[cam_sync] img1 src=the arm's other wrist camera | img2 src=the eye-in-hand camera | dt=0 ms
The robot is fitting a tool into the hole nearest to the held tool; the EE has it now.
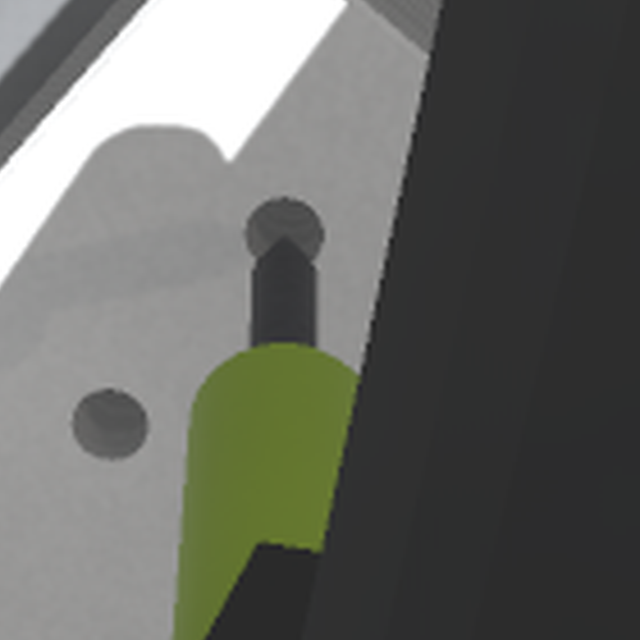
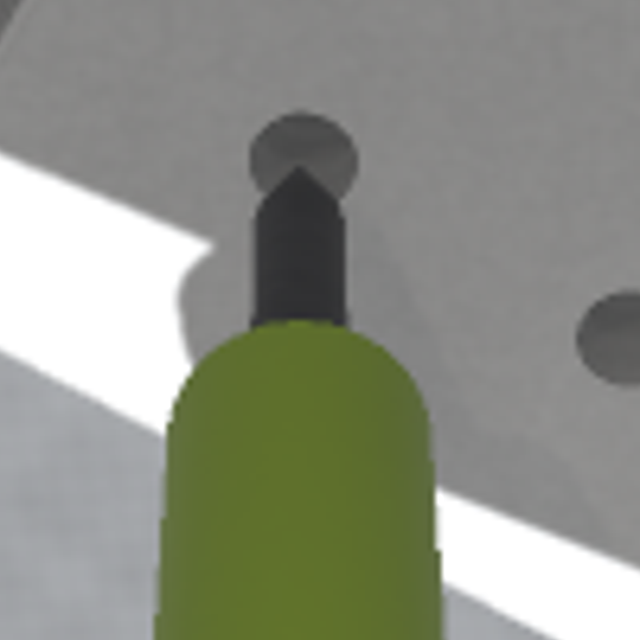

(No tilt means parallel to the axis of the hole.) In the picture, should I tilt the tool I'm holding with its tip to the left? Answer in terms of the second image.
No
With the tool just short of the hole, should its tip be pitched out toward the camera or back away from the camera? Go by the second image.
Out toward the camera
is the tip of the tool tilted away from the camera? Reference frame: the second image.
yes
